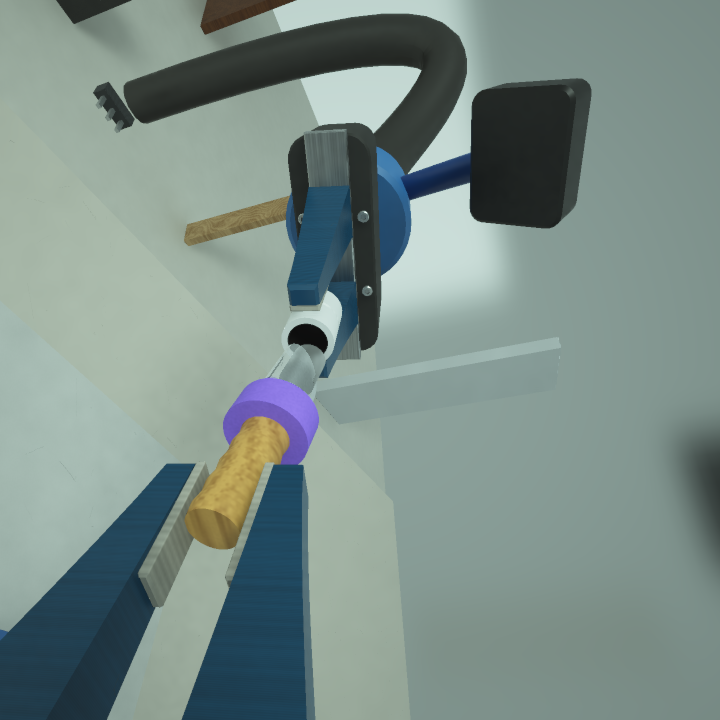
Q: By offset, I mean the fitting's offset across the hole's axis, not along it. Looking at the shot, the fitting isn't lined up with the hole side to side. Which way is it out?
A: Right

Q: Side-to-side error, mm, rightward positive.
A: 2.2 mm

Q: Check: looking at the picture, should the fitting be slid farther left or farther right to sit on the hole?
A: Farther left

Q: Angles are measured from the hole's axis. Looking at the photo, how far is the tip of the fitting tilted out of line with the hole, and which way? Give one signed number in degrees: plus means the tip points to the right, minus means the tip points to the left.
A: 7°

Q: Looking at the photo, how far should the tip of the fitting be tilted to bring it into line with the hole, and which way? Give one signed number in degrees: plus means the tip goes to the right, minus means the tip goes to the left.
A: -7°

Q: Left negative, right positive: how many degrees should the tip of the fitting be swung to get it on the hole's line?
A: -7°

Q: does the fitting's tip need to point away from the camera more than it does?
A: yes

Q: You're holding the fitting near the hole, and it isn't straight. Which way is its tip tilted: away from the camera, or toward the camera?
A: toward

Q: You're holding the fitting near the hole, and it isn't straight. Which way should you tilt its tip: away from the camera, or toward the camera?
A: away

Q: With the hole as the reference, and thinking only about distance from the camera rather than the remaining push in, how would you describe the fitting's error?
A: Further from the camera than the target

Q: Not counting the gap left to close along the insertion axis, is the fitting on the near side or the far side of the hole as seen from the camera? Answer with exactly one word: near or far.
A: far
